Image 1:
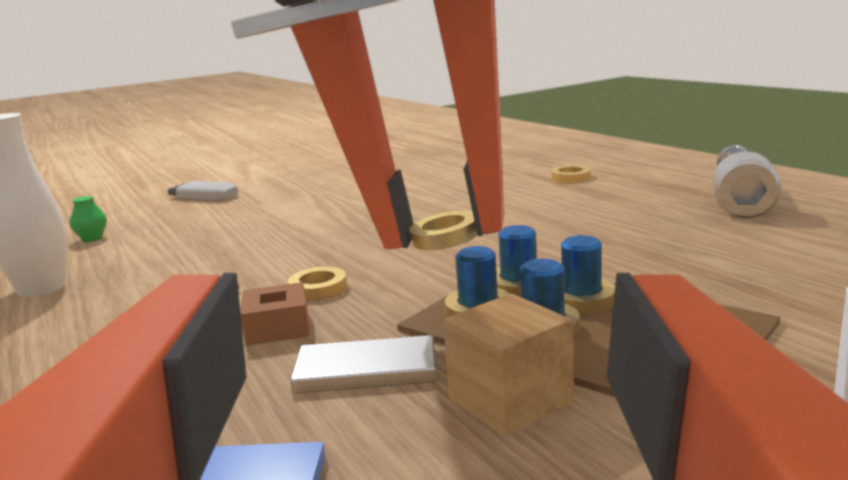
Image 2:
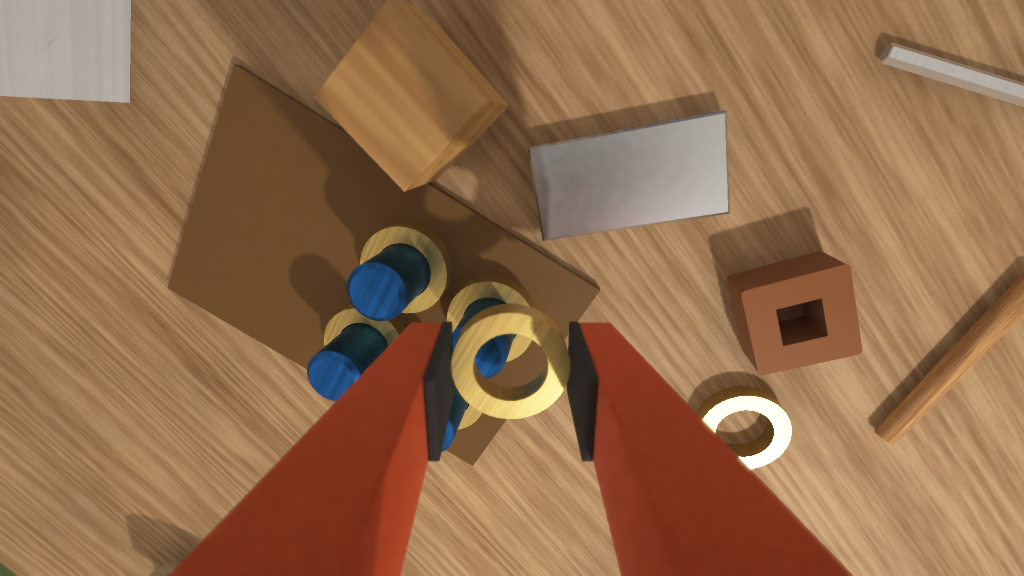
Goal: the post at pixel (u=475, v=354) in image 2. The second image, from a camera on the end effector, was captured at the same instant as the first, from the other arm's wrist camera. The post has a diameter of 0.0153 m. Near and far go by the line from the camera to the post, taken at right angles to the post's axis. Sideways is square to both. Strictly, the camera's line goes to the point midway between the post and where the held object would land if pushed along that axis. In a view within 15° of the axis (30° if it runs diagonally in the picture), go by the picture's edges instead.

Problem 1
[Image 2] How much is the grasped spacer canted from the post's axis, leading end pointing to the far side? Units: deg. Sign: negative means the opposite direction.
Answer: 3.5
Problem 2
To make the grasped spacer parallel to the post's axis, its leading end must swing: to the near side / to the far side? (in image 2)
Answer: near side
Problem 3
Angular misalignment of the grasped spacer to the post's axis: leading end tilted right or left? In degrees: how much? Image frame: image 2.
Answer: 7.5° left
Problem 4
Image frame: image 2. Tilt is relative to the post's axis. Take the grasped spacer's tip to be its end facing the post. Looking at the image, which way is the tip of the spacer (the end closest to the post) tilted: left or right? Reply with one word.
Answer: left
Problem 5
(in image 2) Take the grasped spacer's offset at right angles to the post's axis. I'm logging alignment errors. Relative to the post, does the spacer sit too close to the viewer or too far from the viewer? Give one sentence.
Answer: It sits too close to the viewer.
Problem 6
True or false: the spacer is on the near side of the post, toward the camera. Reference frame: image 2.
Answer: True
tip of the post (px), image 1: [475, 251]
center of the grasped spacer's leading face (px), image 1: [446, 237]
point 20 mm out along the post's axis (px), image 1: [472, 200]
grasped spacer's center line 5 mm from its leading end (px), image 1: [443, 224]
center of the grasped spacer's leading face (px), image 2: [510, 355]
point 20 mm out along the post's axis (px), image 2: [454, 398]
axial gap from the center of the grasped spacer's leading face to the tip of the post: 7.2 mm
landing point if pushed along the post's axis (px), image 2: [515, 342]
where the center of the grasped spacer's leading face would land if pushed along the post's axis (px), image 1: [447, 255]
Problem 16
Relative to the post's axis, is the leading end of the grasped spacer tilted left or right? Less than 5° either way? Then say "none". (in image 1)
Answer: right
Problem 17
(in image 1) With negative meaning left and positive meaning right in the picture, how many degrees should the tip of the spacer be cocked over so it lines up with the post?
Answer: -8.3°
